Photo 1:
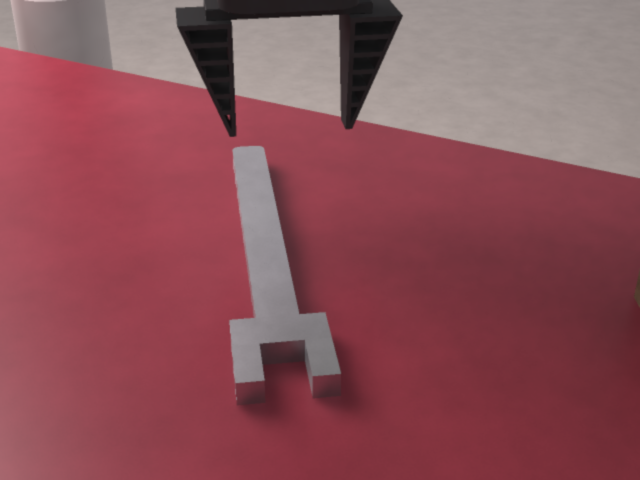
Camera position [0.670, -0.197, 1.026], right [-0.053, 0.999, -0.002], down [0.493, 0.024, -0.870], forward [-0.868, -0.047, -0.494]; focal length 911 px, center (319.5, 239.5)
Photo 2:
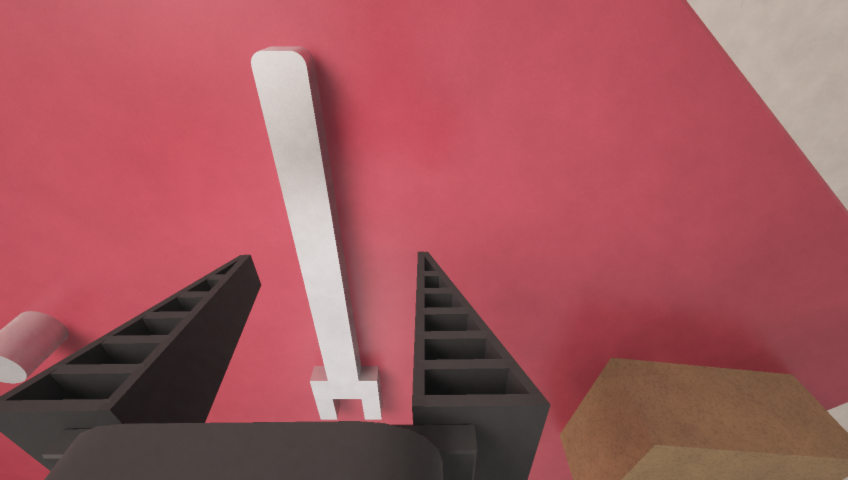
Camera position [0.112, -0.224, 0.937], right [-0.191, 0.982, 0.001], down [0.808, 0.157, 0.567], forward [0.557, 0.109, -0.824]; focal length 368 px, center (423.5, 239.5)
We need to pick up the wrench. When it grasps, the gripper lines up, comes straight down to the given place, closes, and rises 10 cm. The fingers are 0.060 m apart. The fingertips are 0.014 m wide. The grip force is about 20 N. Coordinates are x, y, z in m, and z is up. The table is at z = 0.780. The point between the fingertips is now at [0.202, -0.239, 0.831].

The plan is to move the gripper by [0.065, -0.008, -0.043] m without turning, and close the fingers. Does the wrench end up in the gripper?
Yes.

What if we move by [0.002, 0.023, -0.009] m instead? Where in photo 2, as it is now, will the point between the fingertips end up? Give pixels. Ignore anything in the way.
[399, 266]

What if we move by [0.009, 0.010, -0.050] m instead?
[376, 222]

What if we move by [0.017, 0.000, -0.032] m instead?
[348, 253]

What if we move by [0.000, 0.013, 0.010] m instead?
[370, 293]
